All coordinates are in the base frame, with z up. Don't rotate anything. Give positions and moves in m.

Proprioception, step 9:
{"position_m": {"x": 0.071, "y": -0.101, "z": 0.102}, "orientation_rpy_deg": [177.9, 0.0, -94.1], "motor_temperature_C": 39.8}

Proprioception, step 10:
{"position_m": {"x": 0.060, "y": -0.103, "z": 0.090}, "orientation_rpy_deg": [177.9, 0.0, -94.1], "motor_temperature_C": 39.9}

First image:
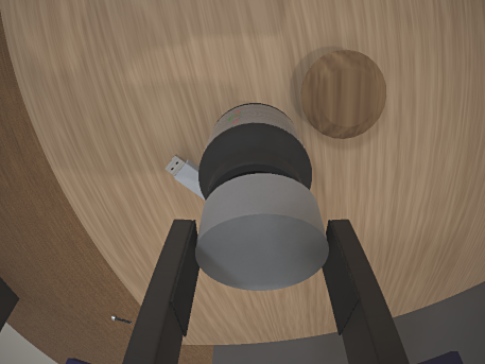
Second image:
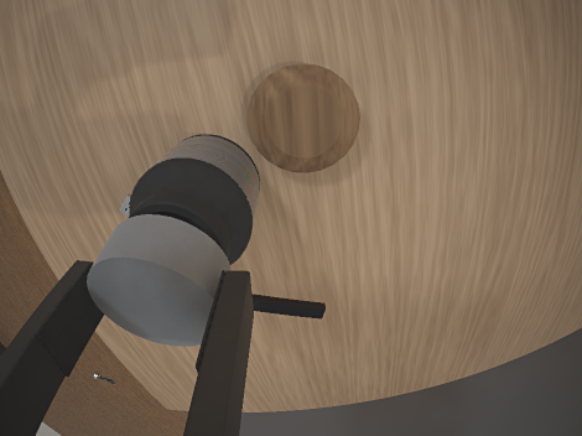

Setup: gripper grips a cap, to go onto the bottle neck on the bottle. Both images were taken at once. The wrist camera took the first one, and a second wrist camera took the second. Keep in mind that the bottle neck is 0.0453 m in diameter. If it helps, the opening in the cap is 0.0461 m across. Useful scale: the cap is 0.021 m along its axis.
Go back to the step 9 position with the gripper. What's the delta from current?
{"x": 0.011, "y": 0.002, "z": 0.012}
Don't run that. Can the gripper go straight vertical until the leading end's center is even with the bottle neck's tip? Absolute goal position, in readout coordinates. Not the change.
{"x": 0.060, "y": -0.103, "z": 0.080}
